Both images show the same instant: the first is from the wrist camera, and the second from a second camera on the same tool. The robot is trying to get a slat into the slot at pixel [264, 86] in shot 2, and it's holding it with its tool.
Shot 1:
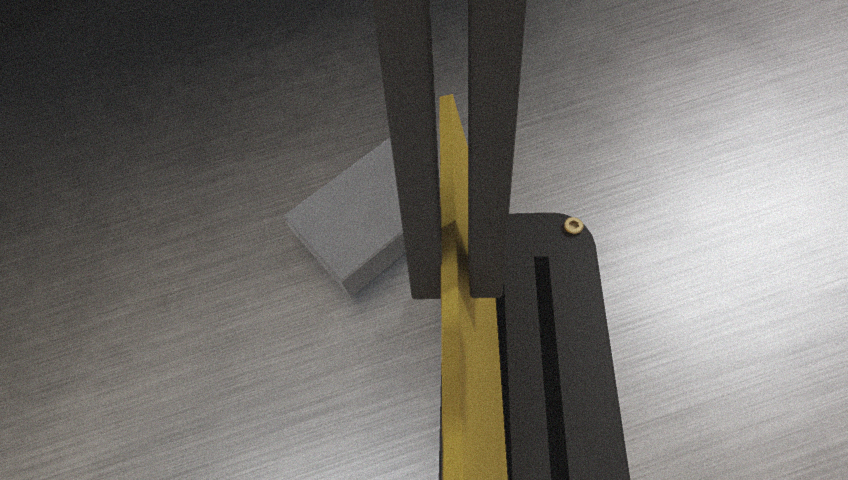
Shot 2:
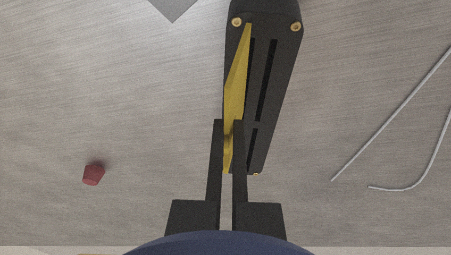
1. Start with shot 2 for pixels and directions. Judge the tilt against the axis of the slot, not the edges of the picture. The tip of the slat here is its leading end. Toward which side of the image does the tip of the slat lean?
Right
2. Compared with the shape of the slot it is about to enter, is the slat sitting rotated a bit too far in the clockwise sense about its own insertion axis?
No
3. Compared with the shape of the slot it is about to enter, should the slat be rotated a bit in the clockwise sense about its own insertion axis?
Yes
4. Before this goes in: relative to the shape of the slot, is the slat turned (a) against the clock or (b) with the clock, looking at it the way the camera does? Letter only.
a
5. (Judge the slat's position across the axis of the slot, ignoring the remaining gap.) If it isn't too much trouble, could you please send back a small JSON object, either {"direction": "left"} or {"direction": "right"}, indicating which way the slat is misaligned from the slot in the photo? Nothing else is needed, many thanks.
{"direction": "left"}
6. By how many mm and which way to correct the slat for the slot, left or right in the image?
12 mm right
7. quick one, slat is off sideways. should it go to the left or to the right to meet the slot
to the right
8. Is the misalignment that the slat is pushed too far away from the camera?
No
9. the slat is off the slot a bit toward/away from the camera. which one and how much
toward, 11 mm
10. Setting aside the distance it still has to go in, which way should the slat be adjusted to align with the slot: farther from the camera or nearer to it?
Farther
